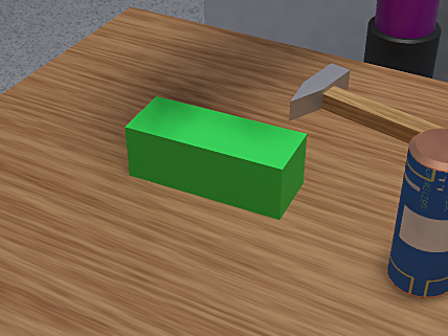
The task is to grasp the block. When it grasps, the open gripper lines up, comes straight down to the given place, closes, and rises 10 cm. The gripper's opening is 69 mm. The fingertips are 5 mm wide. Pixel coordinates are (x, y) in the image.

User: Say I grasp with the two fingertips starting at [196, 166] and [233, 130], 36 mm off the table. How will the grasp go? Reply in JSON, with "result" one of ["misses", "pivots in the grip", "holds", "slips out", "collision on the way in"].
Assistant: {"result": "holds"}
